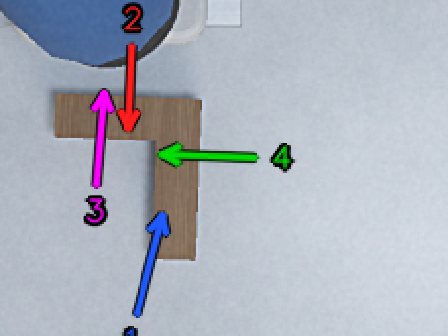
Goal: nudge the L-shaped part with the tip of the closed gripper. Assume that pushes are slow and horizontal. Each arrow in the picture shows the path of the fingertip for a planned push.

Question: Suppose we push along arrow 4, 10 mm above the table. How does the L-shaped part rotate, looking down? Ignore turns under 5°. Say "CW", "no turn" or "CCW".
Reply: no turn
